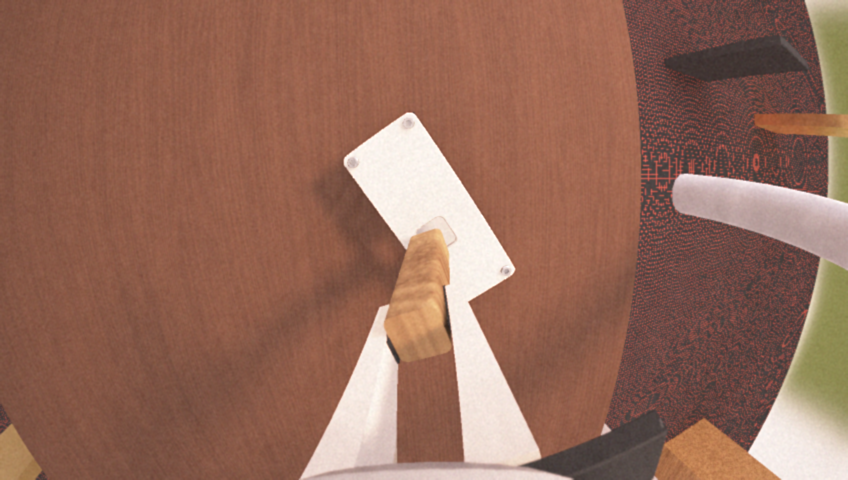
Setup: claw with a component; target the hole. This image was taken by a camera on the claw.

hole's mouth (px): [436, 236]
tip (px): [429, 247]
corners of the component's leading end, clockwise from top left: [408, 237], [439, 226], [450, 256], [419, 266]
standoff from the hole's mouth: 10 mm
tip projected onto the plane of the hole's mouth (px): [429, 241]
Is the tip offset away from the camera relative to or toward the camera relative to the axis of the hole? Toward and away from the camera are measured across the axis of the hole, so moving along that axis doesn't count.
away
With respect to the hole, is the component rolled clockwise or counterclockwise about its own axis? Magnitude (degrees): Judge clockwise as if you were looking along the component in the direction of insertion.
clockwise, 14°
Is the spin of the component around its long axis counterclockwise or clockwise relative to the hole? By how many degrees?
clockwise, 14°
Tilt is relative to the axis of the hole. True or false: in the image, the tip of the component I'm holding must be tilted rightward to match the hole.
False
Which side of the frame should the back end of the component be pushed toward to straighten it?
Right
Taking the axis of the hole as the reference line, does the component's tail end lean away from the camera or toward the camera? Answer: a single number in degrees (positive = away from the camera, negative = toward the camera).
-1
